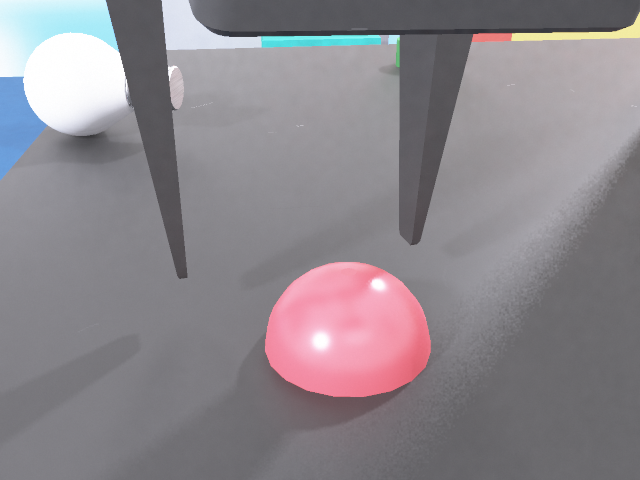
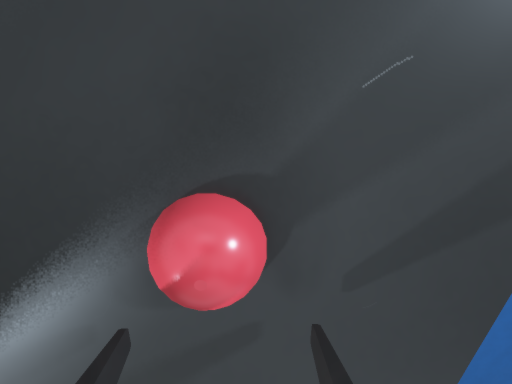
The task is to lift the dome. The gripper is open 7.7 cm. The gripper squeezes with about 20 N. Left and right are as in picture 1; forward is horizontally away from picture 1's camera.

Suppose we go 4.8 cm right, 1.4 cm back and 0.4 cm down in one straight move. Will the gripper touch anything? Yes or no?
Yes
